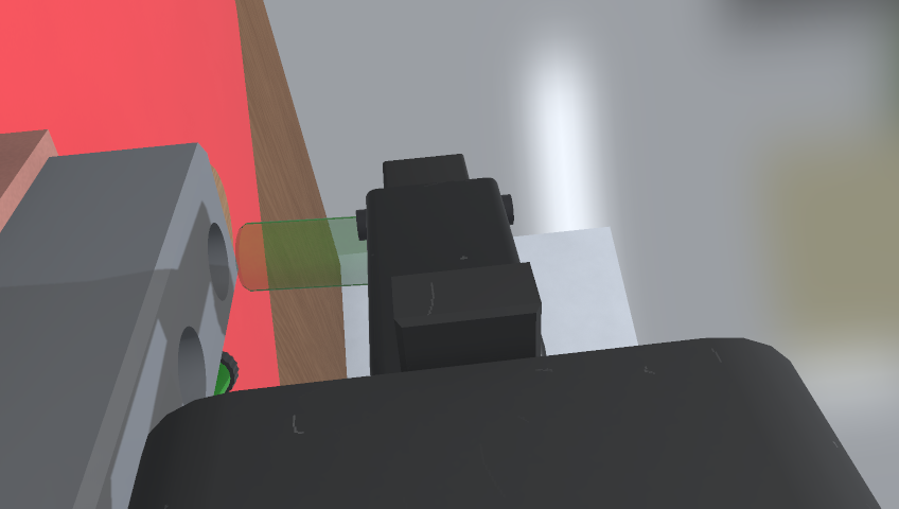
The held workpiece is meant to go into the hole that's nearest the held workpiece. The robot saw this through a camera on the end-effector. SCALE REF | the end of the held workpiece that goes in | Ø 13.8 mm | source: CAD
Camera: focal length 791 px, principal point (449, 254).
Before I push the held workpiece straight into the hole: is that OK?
No. Swing the held workpiece's tail end 3° up in the image and 5° away from the camera, pivoting on its tip. Move the held workpiece 3.2 mm away from the camera. Then guide it straight in.

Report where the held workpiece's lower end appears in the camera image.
(245, 257)

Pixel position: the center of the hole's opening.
(218, 261)

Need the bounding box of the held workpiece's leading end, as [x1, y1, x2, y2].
[235, 226, 254, 288]

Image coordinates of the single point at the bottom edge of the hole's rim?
(223, 300)

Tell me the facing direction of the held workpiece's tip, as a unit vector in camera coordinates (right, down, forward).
[-1.00, 0.06, 0.04]

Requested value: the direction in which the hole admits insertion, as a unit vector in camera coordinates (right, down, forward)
[-0.99, 0.11, -0.04]

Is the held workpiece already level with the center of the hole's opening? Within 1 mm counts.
no

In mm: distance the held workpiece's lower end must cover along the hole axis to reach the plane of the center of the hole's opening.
6.0 mm

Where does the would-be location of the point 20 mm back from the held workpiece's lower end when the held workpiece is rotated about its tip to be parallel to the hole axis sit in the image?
(345, 246)

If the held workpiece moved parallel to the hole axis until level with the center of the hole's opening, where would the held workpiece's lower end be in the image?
(214, 260)

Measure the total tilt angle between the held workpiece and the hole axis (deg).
6°
